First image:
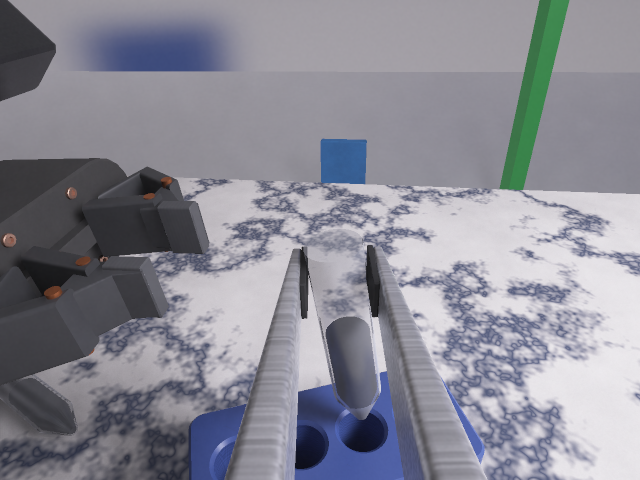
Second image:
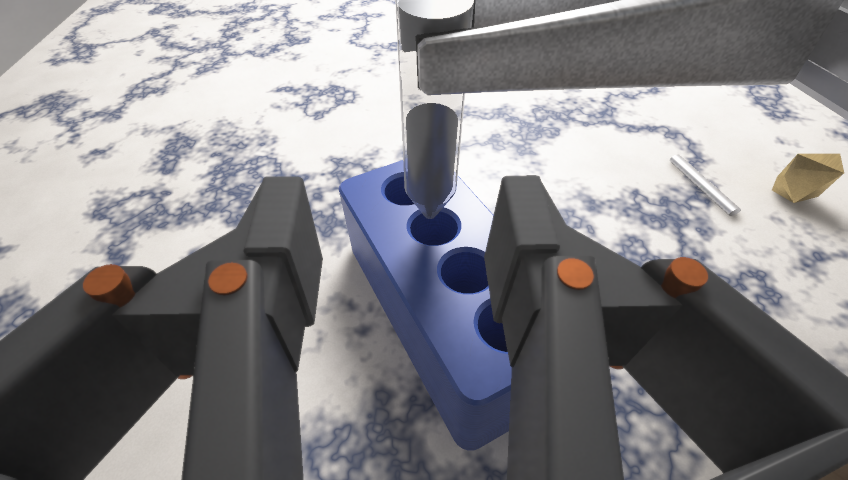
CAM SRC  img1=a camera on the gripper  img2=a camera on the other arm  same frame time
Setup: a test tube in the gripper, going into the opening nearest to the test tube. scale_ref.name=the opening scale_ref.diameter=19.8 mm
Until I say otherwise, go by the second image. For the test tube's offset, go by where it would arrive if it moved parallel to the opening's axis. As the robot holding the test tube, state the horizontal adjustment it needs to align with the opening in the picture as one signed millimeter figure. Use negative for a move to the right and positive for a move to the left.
-1.5 mm
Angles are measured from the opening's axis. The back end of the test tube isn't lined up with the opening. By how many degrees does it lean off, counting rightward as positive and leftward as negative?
+2°
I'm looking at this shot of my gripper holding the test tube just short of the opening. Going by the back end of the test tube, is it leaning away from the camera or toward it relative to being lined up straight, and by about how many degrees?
Toward the camera, 7°
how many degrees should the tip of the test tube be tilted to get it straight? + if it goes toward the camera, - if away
+7°
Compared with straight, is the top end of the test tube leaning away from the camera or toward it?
Toward
